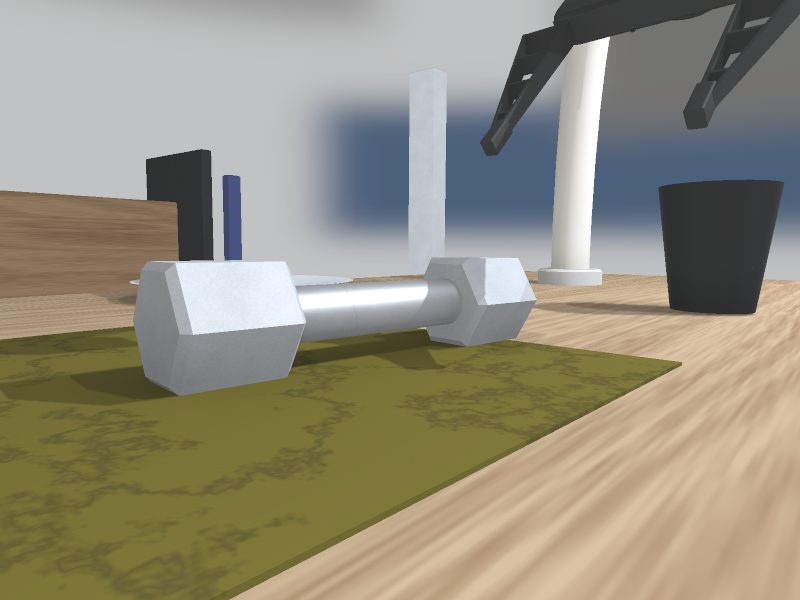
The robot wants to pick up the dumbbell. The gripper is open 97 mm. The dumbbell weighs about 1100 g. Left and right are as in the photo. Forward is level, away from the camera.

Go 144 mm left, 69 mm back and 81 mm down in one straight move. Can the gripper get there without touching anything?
Yes
